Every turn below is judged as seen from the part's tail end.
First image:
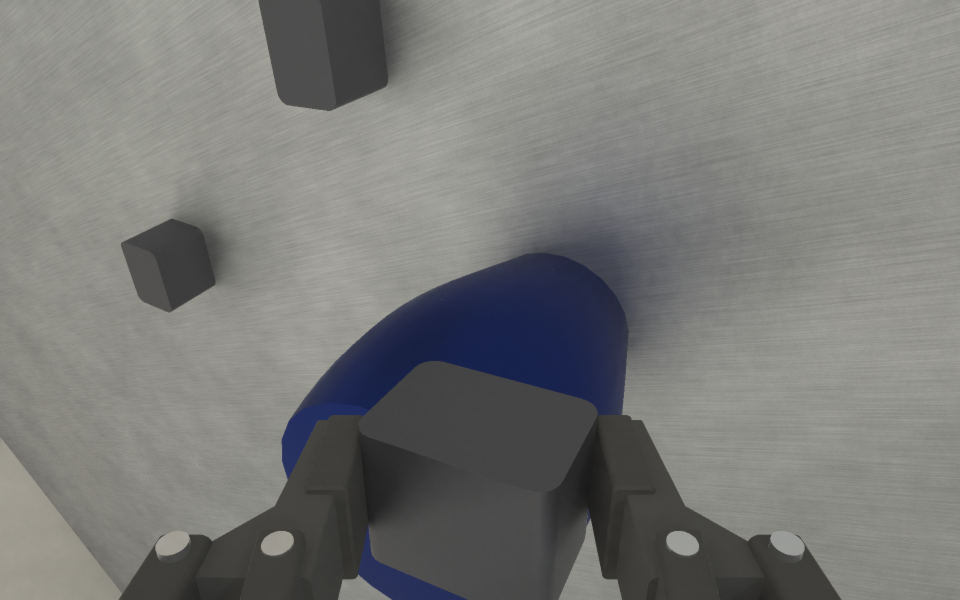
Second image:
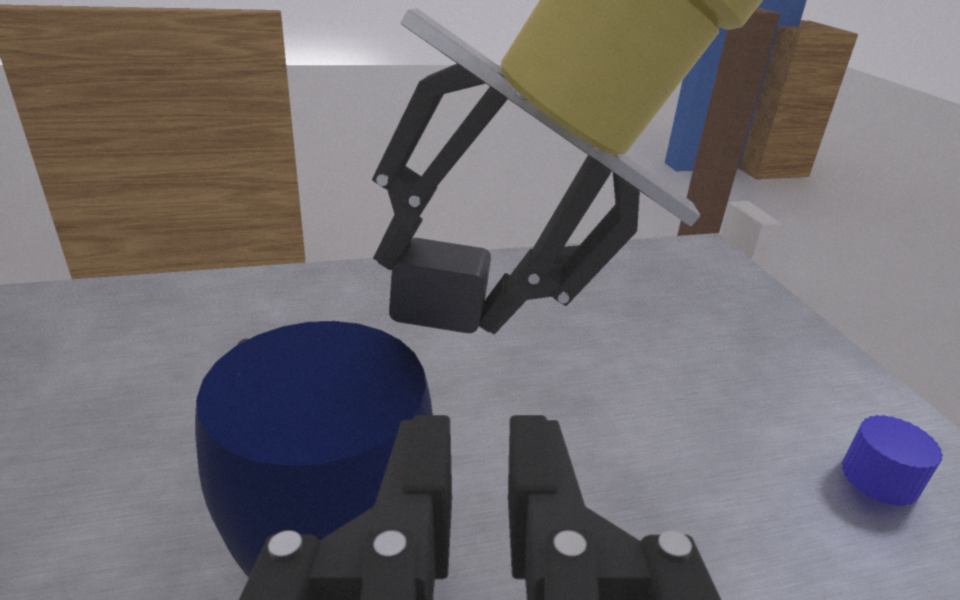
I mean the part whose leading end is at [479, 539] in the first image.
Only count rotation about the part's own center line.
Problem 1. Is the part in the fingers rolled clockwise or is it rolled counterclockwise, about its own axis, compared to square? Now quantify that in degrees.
Clockwise, 25.9°
